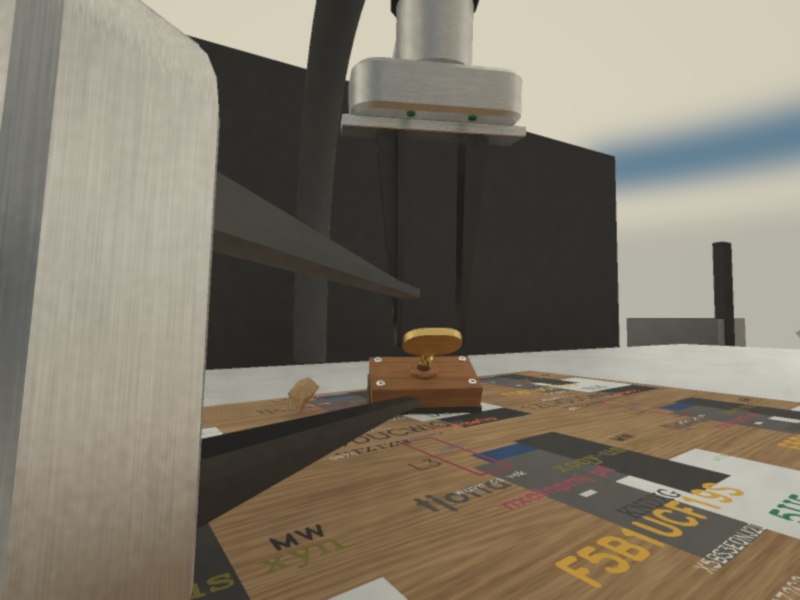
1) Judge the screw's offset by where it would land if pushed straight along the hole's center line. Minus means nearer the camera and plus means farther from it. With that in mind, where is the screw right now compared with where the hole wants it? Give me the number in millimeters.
-2.9 mm
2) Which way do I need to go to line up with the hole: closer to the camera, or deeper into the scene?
Deeper into the scene.
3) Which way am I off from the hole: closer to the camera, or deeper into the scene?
Closer to the camera.
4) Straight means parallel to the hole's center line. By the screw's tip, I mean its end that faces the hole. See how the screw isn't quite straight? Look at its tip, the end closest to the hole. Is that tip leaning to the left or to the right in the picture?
Left
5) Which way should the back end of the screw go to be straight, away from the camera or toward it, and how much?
Away from the camera, 31.5 degrees.
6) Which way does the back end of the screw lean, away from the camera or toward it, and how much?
Toward the camera, 31.5 degrees.
